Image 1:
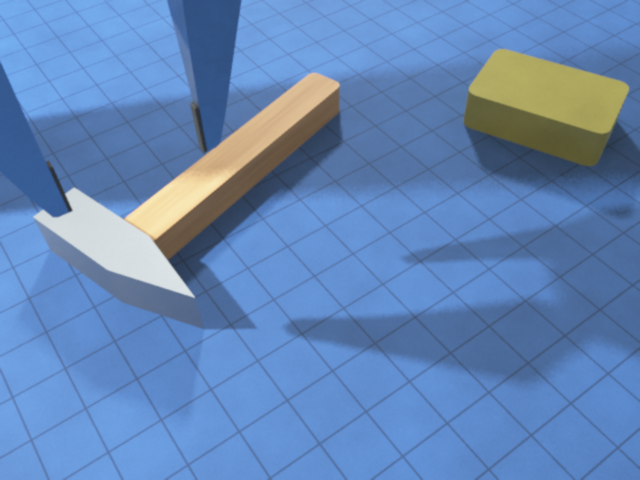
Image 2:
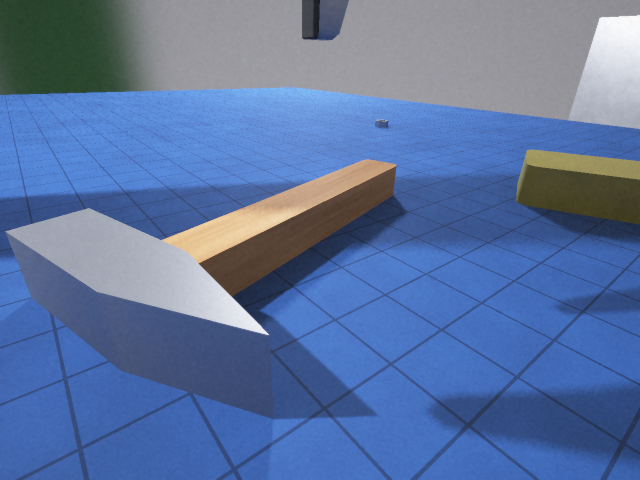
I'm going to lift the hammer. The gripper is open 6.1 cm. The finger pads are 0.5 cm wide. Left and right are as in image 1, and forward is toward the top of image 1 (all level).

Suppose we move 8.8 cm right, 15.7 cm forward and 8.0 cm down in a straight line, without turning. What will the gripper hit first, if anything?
The hammer
